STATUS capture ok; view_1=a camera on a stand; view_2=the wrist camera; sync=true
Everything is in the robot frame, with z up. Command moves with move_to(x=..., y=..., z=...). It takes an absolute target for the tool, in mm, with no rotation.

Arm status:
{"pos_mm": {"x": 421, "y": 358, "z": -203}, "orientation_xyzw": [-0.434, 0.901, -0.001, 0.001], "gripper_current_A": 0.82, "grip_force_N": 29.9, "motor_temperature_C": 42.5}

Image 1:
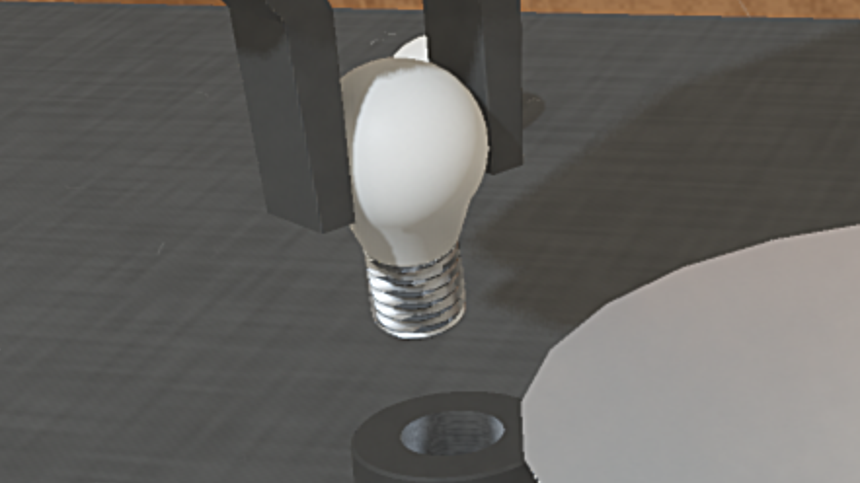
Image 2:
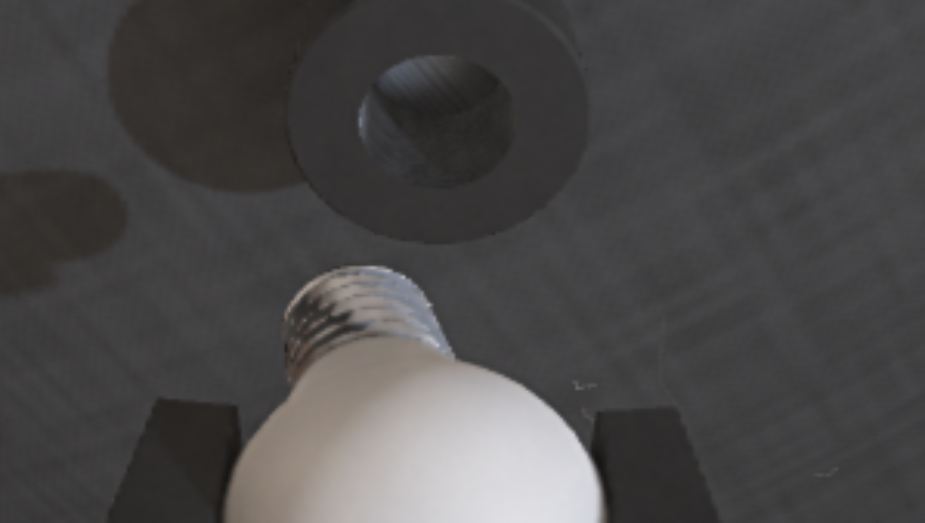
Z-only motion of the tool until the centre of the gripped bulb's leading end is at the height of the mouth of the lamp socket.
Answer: move_to(x=421, y=358, z=-214)

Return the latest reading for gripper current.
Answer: 0.82 A

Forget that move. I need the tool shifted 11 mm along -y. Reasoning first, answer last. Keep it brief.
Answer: Now at {"x": 421, "y": 358, "z": -203}
Move by {"x": 0, "y": -11, "z": 0}
x: 421 + 0 = 421
y: 358 - 11 = 347
z: -203 + 0 = -203
=> move_to(x=421, y=347, z=-203)
